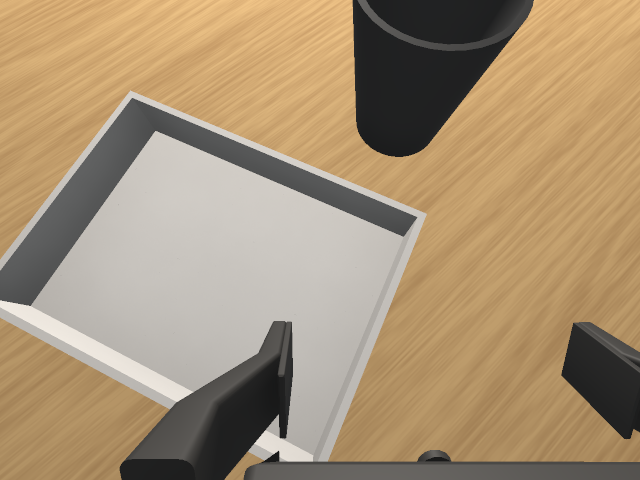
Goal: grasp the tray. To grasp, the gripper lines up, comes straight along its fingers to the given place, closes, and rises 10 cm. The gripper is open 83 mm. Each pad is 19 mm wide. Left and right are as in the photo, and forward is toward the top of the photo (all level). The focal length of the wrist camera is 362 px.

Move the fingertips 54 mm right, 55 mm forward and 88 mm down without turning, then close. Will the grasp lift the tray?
No
